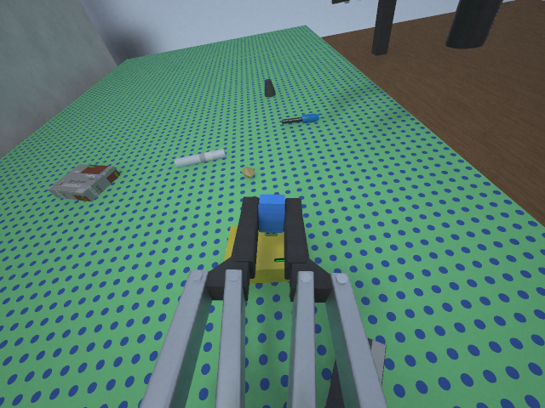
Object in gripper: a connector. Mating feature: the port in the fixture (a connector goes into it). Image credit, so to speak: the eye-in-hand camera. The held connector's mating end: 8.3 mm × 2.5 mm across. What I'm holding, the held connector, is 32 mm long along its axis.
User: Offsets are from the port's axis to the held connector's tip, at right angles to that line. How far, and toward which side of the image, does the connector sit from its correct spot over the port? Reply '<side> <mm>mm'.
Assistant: left 2mm
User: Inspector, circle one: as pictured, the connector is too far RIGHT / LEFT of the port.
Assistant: Left
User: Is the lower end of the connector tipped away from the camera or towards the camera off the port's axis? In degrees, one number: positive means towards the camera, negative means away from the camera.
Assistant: -2.6
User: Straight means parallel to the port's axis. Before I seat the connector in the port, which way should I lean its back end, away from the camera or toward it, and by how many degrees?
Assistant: Away from the camera, by 2.6 degrees.
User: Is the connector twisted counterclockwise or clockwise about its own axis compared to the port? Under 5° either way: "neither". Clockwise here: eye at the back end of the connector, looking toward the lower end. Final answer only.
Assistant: neither
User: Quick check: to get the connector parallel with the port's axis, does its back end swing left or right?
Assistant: left
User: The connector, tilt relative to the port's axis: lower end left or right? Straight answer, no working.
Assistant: left
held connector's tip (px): (271, 234)
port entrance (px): (280, 259)
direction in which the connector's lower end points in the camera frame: [-0.04, 0.68, 0.73]
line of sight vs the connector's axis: 35.8°
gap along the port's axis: 31 mm
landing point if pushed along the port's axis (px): (277, 260)
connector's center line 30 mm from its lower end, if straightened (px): (262, 201)
